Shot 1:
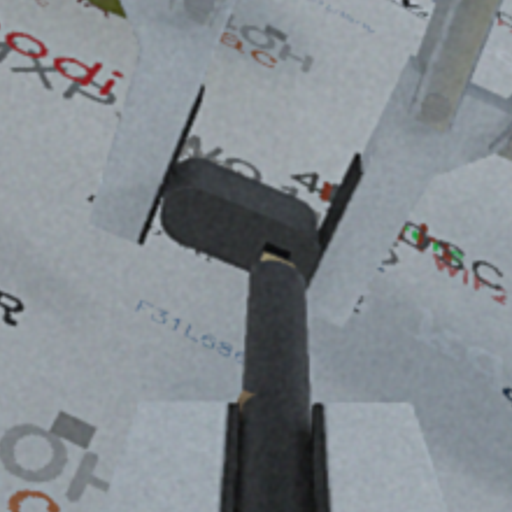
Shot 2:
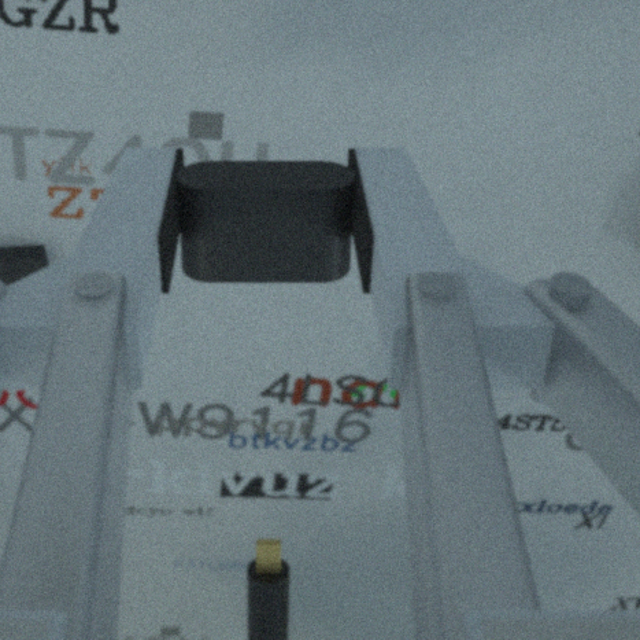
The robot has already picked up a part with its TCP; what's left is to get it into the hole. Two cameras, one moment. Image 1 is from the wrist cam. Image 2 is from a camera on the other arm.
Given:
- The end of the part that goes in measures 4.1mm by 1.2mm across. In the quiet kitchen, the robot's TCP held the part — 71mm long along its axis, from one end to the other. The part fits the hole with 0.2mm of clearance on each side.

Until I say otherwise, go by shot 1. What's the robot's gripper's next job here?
Move the part 0.015 m away from the viewer. Then slide it straight in.
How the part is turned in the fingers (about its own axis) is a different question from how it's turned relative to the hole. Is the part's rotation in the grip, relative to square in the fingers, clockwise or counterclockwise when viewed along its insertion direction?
Clockwise
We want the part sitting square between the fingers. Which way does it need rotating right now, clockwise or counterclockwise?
It needs rotating counterclockwise, by 23°.
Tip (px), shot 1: [277, 262]
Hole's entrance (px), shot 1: [276, 251]
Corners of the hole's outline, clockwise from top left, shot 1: [265, 242], [291, 252], [287, 261], [261, 250]
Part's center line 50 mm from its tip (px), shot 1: [275, 459]
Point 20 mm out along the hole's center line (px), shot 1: [276, 300]
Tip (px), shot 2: [268, 542]
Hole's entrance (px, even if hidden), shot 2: [304, 266]
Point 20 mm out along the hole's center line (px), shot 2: [302, 369]
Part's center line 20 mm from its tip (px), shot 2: [268, 624]
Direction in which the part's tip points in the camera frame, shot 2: [0.00, -0.92, -0.40]
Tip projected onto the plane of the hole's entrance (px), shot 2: [268, 320]
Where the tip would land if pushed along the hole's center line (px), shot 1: [278, 159]
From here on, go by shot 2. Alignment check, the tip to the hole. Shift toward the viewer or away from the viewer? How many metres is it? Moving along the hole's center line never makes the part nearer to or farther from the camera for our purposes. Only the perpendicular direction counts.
Away, 0.014 m
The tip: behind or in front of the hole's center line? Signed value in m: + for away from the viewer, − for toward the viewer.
-0.014
